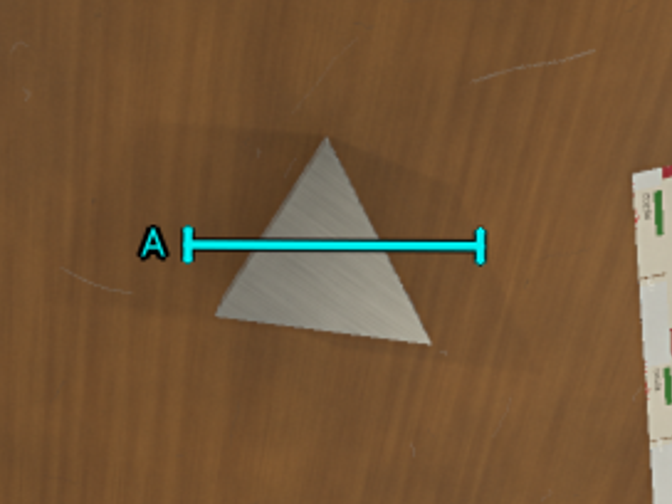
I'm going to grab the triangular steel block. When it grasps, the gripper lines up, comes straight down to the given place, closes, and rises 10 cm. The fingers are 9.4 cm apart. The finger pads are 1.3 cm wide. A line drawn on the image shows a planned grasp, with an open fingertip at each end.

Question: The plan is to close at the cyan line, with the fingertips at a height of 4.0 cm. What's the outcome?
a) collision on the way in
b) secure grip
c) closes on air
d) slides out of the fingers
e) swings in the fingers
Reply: c
